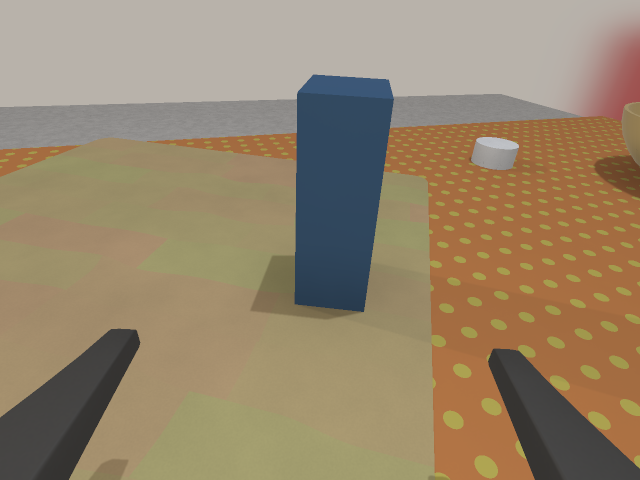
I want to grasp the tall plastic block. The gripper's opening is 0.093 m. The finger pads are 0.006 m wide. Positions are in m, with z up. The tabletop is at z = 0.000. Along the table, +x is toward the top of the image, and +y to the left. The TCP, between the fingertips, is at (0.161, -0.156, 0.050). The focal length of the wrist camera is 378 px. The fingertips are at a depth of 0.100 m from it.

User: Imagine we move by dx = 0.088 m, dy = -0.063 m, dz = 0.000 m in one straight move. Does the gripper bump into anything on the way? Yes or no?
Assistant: Yes

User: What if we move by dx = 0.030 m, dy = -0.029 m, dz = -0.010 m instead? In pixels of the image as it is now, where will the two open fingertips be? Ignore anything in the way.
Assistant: (263, 295) and (530, 309)

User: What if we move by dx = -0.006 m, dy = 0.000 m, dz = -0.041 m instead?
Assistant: (158, 447) and (460, 463)

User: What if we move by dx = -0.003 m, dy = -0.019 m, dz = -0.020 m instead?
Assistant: (215, 396) and (540, 413)

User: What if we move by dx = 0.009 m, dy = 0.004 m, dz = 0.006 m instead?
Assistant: (132, 296) and (468, 314)

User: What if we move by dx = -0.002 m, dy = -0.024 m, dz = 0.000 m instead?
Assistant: (227, 346) and (584, 364)

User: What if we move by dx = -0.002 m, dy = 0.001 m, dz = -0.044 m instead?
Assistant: (162, 440) and (452, 455)

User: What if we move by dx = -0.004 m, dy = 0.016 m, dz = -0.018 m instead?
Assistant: (86, 393) and (420, 411)

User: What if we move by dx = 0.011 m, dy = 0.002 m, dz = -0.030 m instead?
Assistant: (166, 375) and (447, 389)
